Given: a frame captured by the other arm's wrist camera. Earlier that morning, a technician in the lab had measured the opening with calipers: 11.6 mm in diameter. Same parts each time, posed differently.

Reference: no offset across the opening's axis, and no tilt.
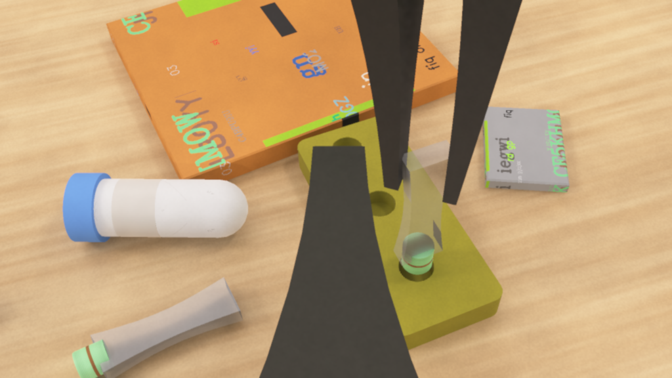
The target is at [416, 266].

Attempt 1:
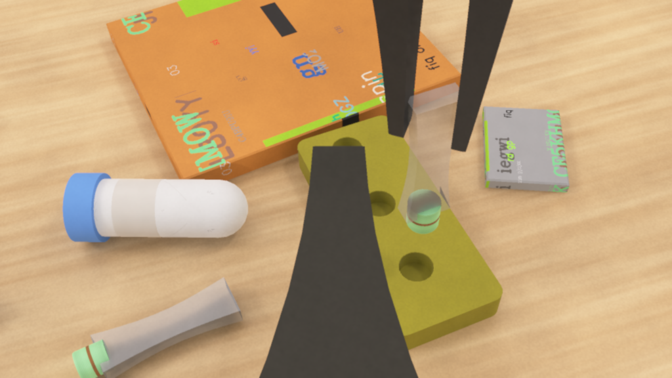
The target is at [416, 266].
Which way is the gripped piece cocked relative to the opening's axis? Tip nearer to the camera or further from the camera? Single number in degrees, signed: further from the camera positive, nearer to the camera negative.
0.0
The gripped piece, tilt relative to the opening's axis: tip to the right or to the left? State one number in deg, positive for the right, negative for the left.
0.0
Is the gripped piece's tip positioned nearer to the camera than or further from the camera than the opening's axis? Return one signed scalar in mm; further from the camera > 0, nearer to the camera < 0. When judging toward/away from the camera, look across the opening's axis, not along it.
2.9
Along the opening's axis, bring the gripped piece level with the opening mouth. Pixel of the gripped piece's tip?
[418, 259]

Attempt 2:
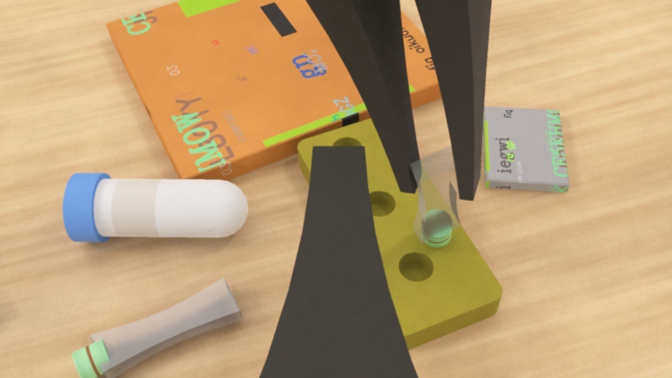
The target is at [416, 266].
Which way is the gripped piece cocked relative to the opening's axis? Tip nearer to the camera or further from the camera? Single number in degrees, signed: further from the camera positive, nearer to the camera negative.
14.3
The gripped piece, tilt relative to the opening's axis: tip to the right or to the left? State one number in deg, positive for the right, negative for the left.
2.6
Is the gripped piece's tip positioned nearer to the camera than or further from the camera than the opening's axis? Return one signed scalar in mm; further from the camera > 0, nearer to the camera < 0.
13.1
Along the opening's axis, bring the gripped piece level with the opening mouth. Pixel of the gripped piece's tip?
[436, 237]
